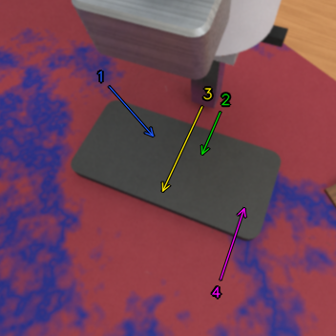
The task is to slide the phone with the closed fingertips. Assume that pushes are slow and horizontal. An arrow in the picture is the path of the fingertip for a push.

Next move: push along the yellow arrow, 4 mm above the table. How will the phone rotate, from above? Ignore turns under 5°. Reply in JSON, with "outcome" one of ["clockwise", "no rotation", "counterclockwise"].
{"outcome": "no rotation"}
